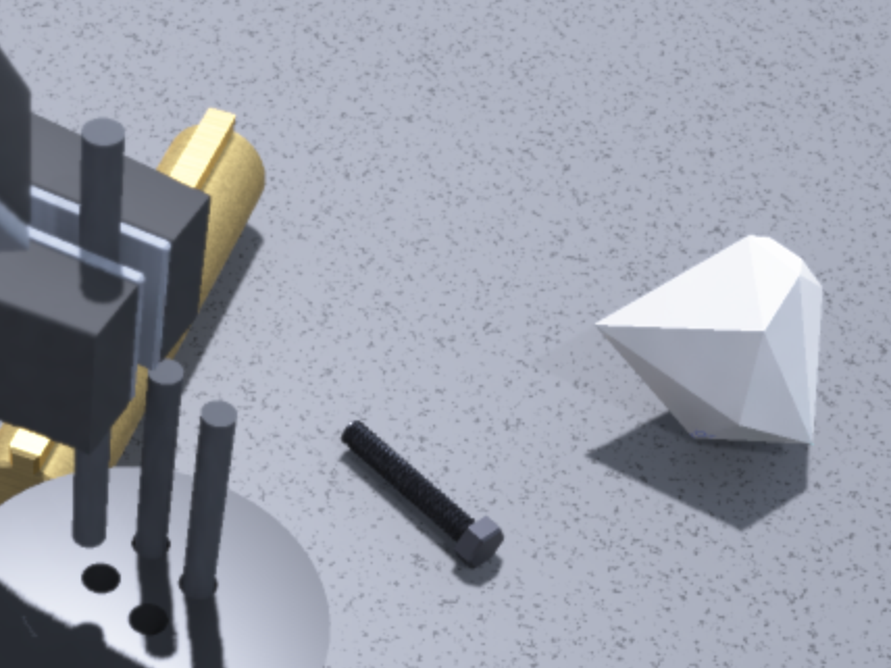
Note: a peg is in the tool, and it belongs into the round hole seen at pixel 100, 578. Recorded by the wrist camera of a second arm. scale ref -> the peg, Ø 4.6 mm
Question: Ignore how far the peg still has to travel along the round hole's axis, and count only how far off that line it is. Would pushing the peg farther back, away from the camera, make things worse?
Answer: No
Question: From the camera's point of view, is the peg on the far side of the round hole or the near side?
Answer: The near side
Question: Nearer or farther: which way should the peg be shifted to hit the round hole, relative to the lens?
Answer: Farther
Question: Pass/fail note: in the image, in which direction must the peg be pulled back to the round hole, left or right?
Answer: Right
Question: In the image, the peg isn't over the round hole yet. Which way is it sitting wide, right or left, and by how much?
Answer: Left, 1.9 mm
